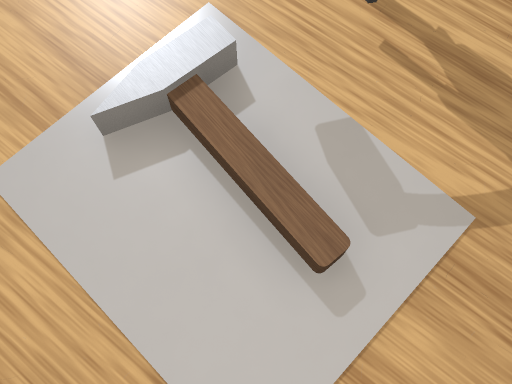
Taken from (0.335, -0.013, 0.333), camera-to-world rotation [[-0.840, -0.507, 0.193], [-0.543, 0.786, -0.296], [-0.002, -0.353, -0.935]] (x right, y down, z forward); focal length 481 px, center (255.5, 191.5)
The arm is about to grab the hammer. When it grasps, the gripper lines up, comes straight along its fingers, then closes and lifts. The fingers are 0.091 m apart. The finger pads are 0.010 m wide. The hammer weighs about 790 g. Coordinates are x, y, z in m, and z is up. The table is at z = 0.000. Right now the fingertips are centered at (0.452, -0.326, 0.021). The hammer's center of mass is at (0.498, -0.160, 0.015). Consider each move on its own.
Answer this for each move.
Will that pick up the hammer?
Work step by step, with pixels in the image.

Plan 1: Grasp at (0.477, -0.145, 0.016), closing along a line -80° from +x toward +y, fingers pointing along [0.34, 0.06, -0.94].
Open fingertips: (166, 158) and (218, 61)
Their height above the table: 0.016 m
Way in: a finger hits the hammer at (224, 47).
Answer: No.

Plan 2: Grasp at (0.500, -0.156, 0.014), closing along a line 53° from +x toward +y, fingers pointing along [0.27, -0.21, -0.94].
Open fingertips: (120, 101) and (233, 67)
Their height above the table: 0.014 m
Way in: a finger hits the hammer at (117, 101).
Answer: No.
